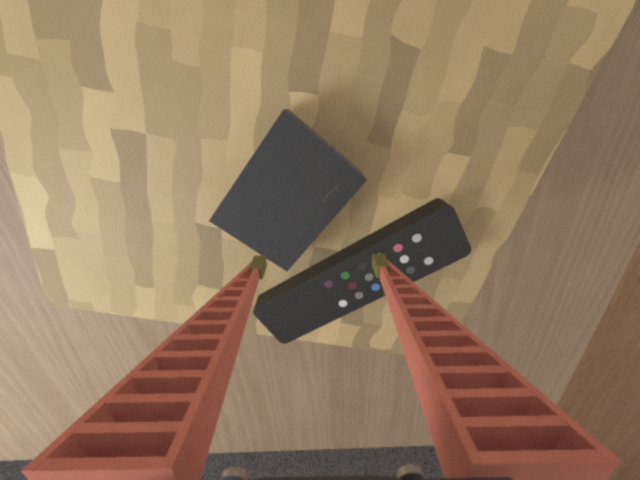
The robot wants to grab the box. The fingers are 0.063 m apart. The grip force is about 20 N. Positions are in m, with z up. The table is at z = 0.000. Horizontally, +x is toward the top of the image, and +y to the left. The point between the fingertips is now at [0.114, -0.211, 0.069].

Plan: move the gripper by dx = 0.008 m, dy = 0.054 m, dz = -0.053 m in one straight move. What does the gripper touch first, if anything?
The box

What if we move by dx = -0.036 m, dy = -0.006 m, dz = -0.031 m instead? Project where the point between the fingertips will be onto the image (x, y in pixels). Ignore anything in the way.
[327, 281]

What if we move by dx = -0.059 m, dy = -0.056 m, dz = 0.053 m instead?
[428, 408]
